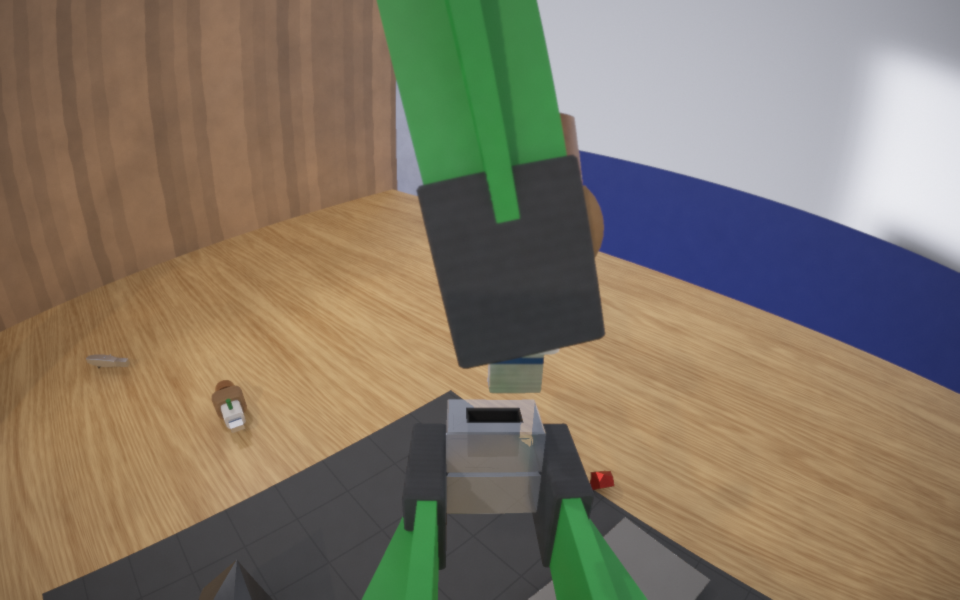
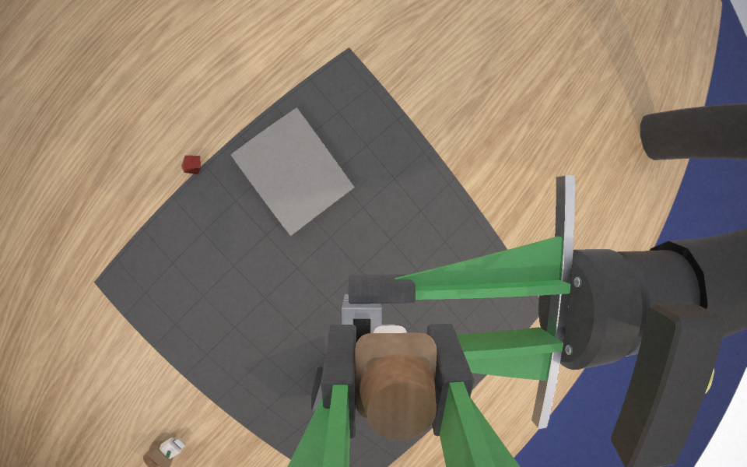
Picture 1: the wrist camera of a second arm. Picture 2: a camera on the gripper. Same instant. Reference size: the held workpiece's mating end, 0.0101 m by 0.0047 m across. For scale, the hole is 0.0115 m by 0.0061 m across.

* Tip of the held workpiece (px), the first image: (513, 388)
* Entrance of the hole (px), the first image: (493, 414)
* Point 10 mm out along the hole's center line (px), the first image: (495, 374)
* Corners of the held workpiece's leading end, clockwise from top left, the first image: (488, 383), (536, 383), (539, 393), (490, 393)
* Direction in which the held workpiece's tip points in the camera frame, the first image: [-0.03, 0.96, 0.26]
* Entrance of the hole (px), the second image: (361, 333)
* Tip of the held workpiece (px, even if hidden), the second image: (387, 337)
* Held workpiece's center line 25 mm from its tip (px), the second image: (393, 366)
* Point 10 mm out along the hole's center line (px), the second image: (361, 342)
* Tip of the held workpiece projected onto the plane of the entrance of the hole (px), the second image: (386, 327)
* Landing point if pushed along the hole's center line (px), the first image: (510, 437)

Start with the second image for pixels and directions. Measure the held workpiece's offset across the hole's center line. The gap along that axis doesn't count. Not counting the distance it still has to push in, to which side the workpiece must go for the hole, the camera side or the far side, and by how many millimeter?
To the far side, 2 mm.

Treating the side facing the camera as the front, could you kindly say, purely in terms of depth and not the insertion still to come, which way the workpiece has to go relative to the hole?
Toward the back

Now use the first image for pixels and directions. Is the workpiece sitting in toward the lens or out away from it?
in
